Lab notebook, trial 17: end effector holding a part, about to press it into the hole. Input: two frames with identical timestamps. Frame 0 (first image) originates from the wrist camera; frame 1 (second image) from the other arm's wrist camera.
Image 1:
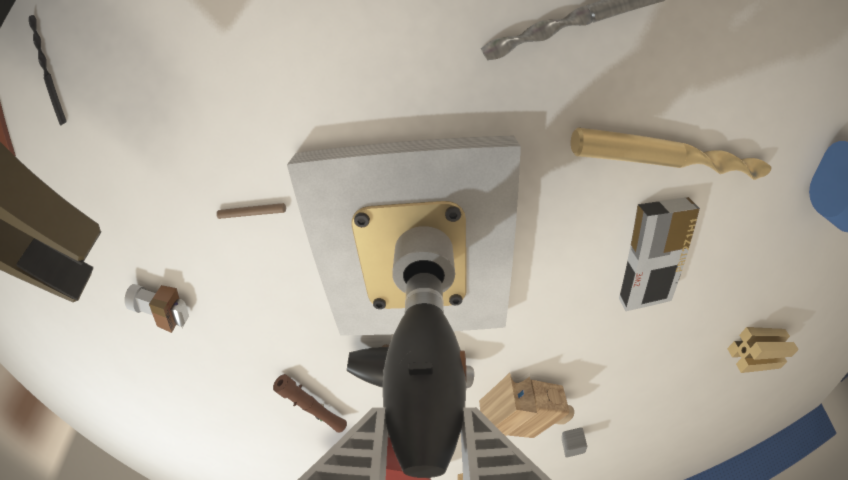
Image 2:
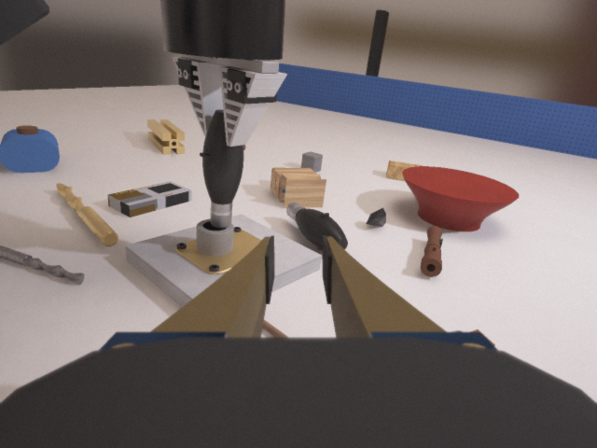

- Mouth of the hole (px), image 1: (423, 276)
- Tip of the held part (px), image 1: (424, 284)
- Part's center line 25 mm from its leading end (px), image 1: (424, 330)
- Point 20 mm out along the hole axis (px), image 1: (423, 311)
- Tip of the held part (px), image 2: (220, 224)
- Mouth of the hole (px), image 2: (215, 225)
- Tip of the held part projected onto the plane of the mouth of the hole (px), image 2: (220, 224)
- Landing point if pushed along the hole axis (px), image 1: (424, 284)
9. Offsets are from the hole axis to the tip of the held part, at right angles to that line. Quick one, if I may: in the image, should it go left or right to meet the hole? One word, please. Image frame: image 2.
left
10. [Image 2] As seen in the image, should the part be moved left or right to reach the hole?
Left
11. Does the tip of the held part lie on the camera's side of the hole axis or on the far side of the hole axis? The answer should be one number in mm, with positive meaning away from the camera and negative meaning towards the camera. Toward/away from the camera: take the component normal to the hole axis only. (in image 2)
3
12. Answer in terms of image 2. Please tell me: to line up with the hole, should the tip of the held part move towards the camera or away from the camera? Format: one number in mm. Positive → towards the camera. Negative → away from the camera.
3
